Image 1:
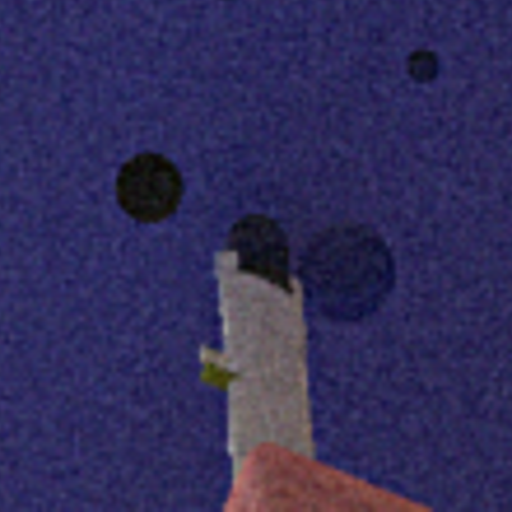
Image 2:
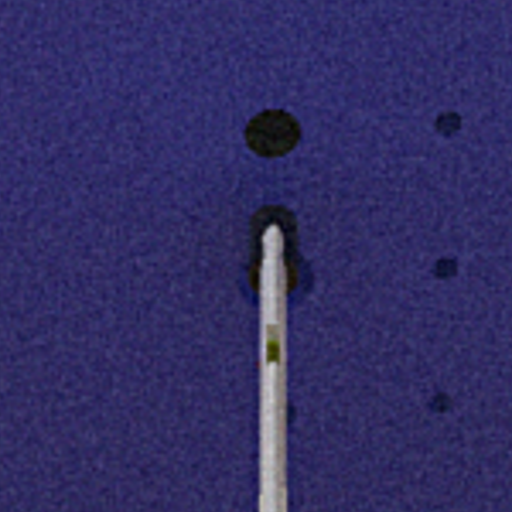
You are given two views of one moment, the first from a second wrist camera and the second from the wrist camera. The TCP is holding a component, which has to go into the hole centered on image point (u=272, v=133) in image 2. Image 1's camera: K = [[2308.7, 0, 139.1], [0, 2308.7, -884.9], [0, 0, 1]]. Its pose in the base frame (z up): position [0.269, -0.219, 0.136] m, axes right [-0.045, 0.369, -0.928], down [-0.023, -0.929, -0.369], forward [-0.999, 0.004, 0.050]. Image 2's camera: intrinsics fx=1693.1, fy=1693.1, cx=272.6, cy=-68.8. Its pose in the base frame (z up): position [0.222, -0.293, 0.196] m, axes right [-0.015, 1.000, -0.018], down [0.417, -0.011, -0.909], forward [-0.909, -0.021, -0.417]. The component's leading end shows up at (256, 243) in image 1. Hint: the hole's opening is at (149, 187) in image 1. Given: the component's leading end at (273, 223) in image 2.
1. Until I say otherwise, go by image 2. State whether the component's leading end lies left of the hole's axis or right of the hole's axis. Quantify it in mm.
Left, 1.2 mm
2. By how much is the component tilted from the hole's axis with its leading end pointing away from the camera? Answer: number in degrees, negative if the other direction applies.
-1
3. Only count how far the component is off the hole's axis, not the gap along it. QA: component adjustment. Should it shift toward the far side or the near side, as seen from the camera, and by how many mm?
Near side, 8.9 mm
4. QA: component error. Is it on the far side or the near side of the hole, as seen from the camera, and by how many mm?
Far side, 8.9 mm
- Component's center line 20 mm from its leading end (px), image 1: (267, 378)
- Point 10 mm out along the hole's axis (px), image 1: (148, 235)
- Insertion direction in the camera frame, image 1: [0.01, 0.11, 0.99]
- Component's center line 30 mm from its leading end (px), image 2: (273, 451)
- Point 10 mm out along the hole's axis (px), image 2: (281, 193)
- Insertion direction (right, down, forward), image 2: [-0.08, -0.41, 0.91]
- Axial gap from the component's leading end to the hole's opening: 1.4 mm
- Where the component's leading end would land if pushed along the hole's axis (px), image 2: (272, 214)
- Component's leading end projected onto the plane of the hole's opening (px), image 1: (255, 236)
